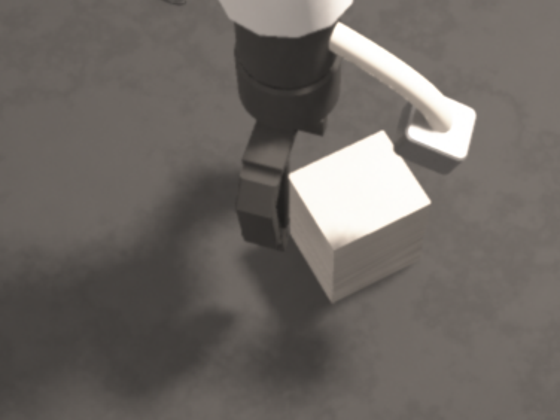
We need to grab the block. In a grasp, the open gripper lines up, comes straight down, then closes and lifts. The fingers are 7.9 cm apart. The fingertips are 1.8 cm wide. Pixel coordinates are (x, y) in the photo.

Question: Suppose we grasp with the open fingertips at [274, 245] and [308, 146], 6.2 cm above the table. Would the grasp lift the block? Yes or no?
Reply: No
